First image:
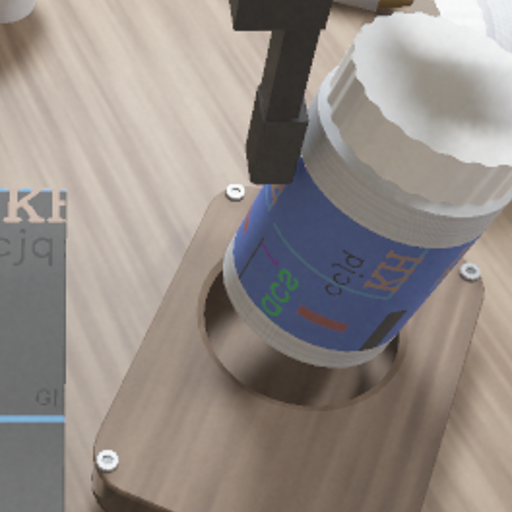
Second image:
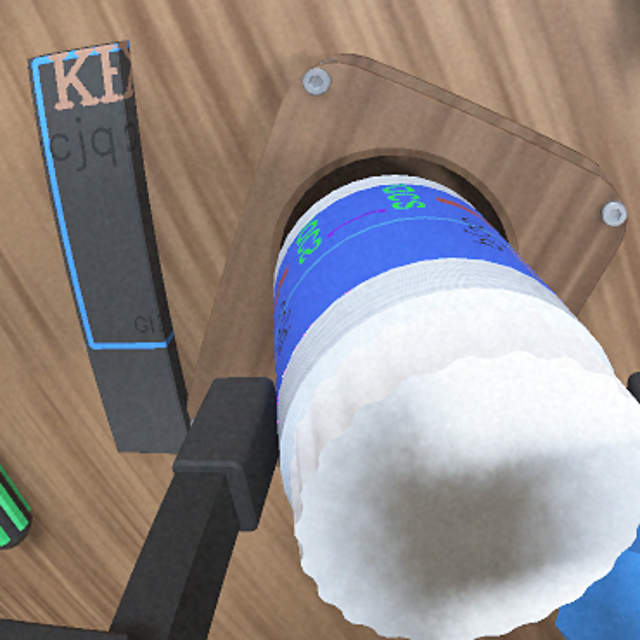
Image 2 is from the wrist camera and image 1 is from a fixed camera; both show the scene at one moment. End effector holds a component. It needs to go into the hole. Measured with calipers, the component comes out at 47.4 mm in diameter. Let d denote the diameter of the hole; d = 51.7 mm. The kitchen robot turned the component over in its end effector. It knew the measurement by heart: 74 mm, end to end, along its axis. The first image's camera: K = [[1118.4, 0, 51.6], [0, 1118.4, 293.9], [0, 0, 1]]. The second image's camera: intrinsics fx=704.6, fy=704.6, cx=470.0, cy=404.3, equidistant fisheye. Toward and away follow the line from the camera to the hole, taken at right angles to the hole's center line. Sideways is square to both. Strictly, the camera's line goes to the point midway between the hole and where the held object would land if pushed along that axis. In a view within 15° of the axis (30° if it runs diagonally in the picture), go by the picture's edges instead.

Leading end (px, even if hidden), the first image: [307, 293]
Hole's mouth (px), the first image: [301, 318]
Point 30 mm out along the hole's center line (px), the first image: [324, 251]
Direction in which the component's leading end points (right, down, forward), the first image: [-0.23, 0.58, 0.78]
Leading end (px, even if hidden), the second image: [388, 284]
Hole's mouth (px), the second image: [393, 270]
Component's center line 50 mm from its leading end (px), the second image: [441, 412]
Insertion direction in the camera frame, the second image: [-0.02, -0.57, 0.82]
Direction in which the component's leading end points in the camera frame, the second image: [-0.25, -0.52, 0.82]
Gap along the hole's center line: 9.8 mm
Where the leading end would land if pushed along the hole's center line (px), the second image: [391, 265]
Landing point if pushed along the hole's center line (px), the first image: [300, 314]

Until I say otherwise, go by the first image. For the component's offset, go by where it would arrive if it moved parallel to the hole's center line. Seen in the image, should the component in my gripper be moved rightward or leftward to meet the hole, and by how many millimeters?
Rightward, 0.7 mm

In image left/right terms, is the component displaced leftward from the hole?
Yes

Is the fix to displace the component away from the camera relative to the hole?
No

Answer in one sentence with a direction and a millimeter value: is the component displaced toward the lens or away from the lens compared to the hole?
It is displaced 1.0 mm away from the lens.

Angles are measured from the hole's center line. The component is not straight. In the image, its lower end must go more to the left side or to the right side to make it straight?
right

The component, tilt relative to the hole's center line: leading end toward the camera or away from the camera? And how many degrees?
Toward, 7°

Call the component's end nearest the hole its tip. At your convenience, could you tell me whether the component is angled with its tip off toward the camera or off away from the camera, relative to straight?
Toward

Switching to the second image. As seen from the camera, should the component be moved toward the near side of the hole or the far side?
far

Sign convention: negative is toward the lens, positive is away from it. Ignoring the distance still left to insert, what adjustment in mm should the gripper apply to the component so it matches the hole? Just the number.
1.1

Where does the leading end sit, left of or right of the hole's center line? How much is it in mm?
Left, 0.5 mm

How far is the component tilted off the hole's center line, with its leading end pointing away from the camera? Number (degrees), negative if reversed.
5
